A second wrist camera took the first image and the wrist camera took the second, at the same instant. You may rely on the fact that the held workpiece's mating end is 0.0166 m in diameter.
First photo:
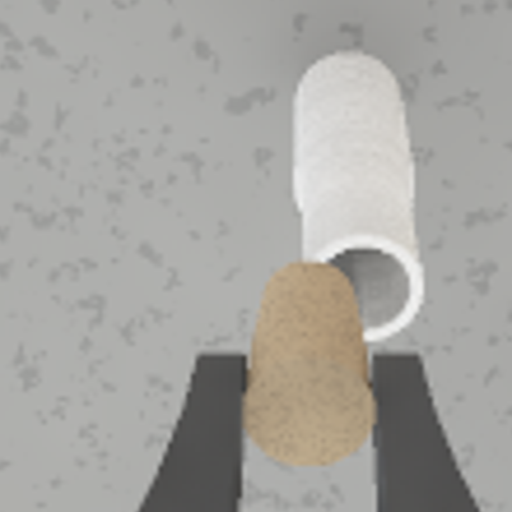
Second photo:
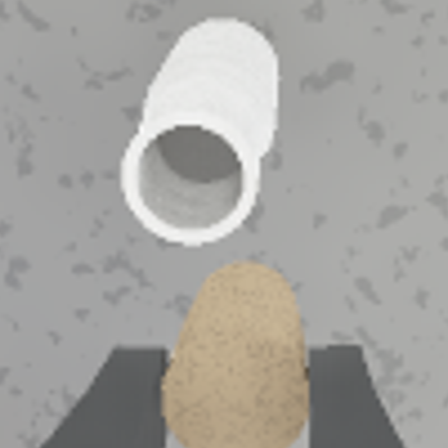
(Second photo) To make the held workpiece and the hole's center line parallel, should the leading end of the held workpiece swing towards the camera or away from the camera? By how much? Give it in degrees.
0°

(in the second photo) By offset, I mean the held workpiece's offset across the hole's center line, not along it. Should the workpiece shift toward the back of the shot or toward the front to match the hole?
Toward the front

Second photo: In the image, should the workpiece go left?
Yes

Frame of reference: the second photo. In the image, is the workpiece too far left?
No
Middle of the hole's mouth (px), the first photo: (362, 289)
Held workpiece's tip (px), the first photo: (308, 301)
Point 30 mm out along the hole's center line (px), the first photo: (369, 380)
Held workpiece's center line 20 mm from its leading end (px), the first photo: (308, 369)
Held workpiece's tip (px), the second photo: (246, 309)
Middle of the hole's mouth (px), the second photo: (190, 178)
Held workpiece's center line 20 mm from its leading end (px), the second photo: (240, 364)
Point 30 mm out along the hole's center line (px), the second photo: (172, 233)
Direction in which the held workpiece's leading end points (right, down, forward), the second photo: [-0.02, -0.36, 0.93]
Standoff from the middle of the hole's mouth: 26.6 mm
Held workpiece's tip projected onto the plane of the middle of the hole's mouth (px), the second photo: (252, 253)
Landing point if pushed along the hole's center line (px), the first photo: (308, 227)
